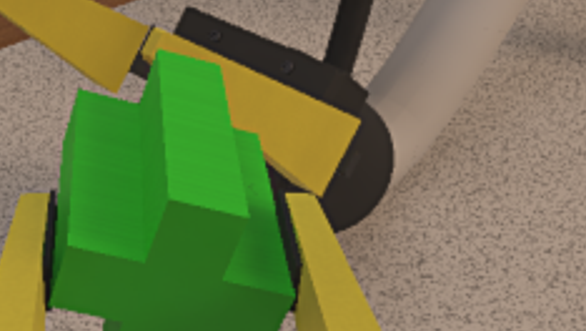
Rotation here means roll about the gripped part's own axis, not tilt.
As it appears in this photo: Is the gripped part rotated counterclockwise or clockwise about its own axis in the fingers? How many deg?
16° clockwise
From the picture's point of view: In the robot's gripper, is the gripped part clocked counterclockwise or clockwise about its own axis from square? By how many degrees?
16° clockwise
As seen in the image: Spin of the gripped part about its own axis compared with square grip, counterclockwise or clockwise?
Clockwise
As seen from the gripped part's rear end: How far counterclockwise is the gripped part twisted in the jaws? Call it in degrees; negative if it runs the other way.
-16
